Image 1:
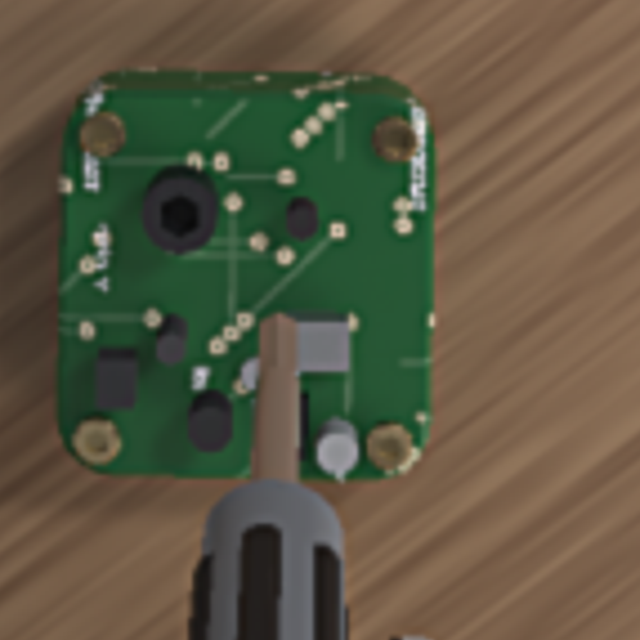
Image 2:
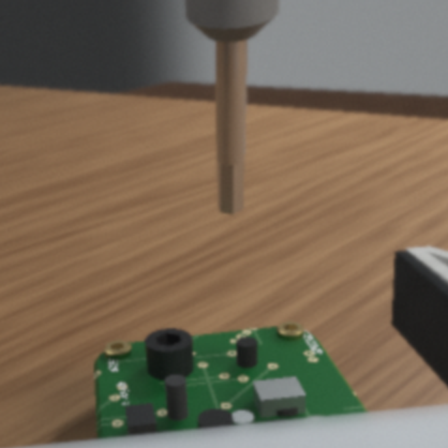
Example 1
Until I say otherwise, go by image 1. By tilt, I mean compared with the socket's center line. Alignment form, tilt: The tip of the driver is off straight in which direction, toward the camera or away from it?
The tip is off straight by 15° toward the camera.
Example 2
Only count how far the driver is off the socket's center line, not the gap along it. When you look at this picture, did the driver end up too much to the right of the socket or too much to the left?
right
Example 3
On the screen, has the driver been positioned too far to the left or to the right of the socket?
It has been positioned too far to the right.
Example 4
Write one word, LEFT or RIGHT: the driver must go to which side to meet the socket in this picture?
LEFT
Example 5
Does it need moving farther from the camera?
No.
